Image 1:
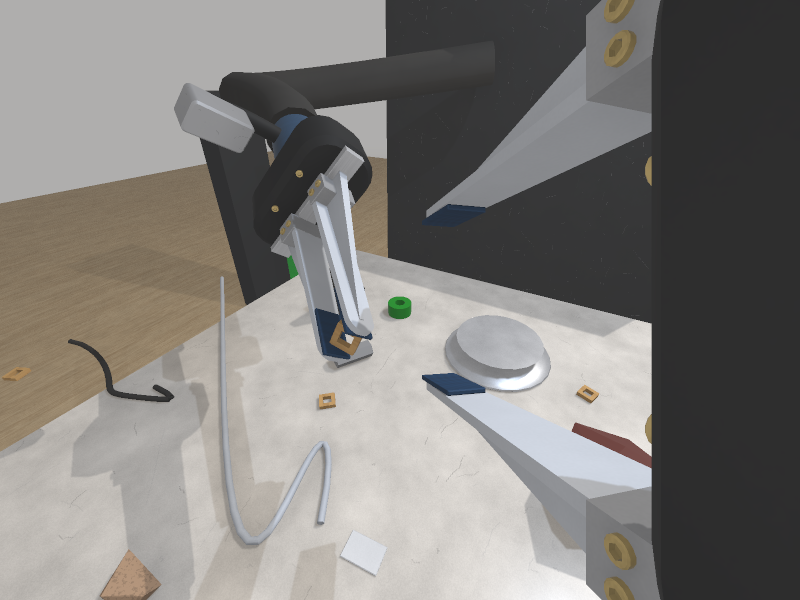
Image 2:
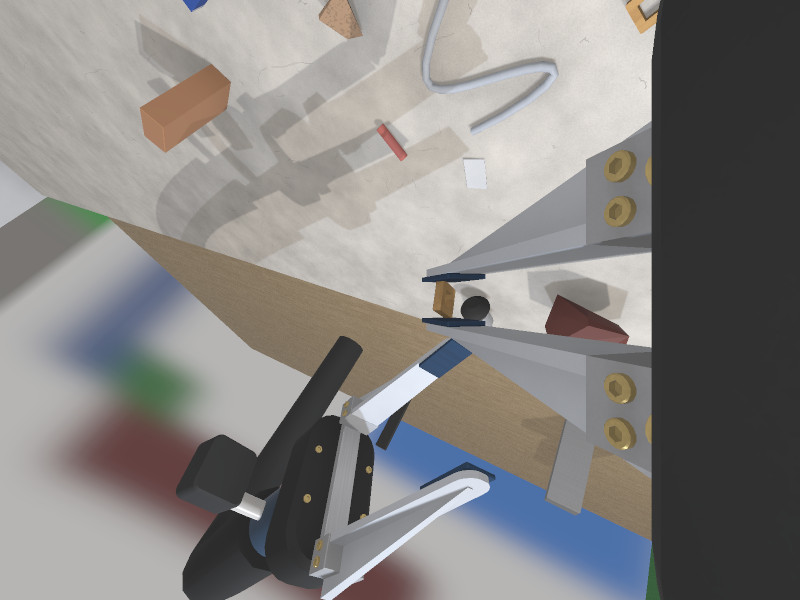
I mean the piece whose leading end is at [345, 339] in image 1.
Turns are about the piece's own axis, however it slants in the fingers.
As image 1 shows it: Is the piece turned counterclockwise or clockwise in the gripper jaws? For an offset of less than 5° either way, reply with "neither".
counterclockwise
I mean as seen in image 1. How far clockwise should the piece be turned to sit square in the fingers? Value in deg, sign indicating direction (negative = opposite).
17.9
